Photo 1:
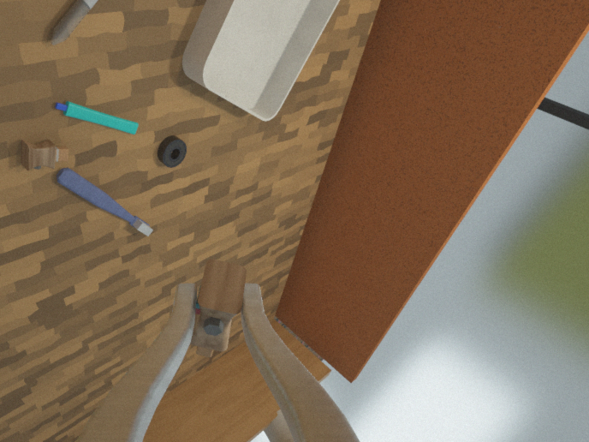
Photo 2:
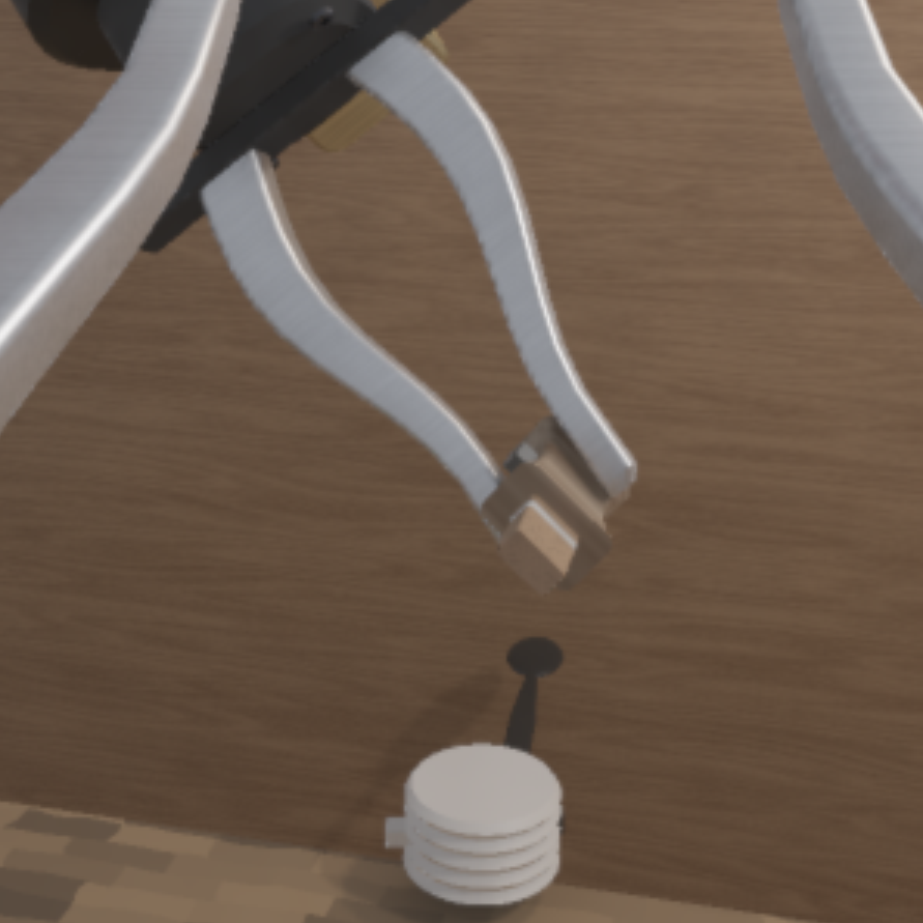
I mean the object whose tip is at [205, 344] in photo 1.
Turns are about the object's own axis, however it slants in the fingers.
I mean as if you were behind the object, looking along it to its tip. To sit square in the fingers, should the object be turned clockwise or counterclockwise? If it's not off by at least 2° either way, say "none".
Counterclockwise
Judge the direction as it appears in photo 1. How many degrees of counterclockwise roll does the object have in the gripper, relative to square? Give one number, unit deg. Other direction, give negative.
-8.2
